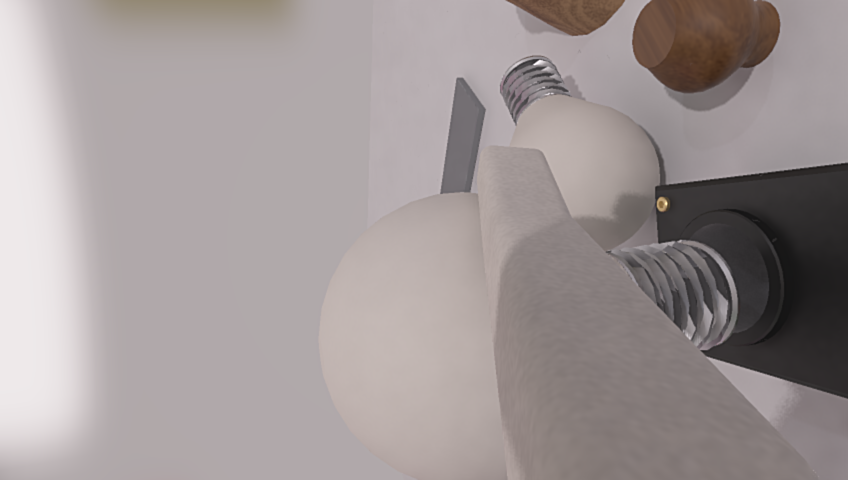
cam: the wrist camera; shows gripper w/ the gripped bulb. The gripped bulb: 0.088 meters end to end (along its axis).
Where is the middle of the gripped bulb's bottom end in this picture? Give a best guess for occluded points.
(697, 293)

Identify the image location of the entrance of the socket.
(720, 277)

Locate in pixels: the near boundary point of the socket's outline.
(767, 271)

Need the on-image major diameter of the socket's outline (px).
111 px

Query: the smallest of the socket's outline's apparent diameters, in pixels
84 px

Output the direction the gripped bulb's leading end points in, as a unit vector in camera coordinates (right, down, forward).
[0.95, -0.11, 0.28]

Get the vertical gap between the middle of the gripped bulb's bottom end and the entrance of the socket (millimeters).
8.6 mm

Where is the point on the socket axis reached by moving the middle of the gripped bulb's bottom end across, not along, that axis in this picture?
(690, 281)

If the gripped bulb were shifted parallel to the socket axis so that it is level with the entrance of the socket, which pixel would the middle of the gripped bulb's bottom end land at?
(727, 289)

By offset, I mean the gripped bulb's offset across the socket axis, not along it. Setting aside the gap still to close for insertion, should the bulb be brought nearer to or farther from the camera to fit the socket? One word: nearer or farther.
farther

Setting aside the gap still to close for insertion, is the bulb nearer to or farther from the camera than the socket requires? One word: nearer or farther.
nearer

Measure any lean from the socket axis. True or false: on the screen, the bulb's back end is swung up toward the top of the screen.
False

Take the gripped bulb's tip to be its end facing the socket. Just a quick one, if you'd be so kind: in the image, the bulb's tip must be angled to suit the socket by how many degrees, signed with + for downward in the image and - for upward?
+2°

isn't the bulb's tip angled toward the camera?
no

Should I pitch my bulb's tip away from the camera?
No.

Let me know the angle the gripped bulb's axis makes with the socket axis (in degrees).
2 deg
